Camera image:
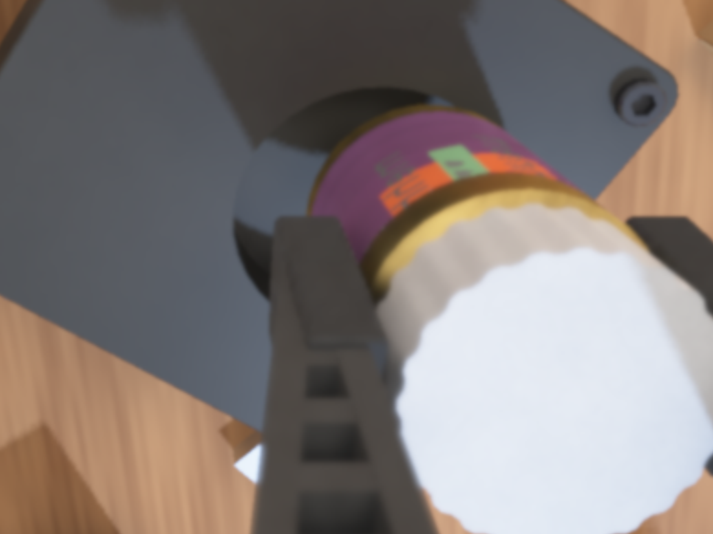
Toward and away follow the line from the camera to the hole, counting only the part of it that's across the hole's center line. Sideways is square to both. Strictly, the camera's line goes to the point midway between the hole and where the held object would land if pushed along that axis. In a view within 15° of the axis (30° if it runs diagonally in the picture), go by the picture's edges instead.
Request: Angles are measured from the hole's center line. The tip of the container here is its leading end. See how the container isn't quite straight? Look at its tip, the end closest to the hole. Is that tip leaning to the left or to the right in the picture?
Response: Left
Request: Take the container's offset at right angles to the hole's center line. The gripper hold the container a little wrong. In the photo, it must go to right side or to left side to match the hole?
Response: Left side
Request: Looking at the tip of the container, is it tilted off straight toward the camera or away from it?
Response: Away
